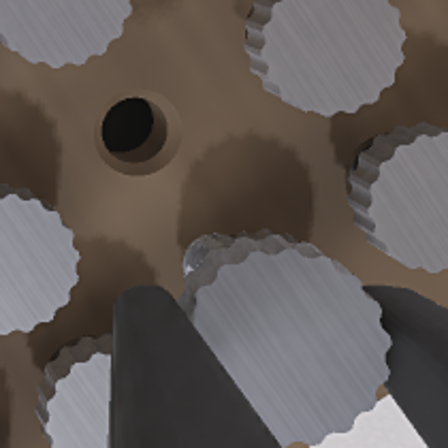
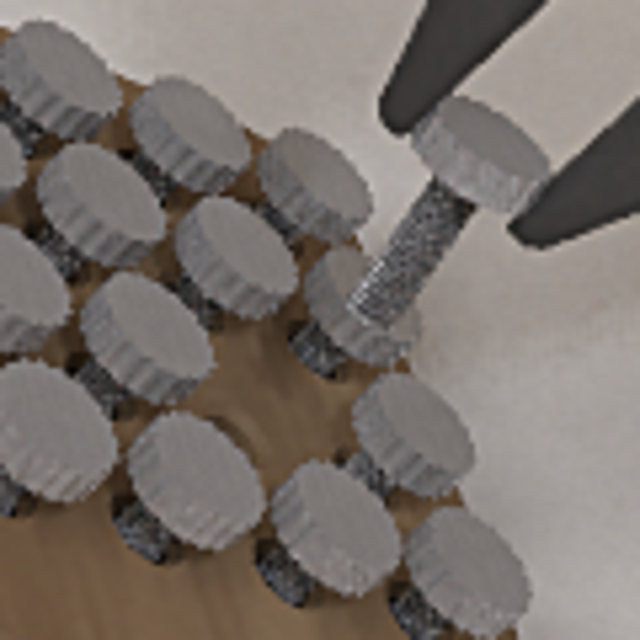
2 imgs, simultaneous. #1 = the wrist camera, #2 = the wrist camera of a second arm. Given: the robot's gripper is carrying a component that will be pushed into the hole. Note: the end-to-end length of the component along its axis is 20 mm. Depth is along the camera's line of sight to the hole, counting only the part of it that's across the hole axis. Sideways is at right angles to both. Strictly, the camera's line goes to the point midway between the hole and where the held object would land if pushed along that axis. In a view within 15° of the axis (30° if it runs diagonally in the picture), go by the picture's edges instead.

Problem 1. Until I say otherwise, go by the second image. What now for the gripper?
Tilt the component's back end 9.4° toward the bottom of the picture, pivoting on its tip. Shift the component 0.6 mm toward the top of the picture and 5.4 mm further from the camera. Then push it straight in.
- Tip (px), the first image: [215, 265]
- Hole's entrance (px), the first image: [137, 132]
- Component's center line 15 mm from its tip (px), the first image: [265, 325]
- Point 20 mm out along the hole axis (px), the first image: [221, 191]
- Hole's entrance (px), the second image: [237, 435]
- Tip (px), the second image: [369, 314]
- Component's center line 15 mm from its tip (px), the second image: [463, 180]
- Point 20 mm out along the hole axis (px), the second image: [381, 292]
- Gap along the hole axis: 20.4 mm
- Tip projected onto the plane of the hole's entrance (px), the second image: [221, 460]
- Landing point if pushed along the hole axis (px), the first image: [132, 192]

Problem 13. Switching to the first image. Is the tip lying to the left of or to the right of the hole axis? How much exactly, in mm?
Left, 0.4 mm

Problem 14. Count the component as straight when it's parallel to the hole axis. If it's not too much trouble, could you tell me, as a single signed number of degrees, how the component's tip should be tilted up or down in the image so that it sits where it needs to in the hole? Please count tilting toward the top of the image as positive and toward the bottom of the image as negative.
+3.7°

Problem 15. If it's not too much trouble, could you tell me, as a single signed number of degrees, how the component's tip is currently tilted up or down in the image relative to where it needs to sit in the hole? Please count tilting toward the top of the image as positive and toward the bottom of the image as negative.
-3.7°
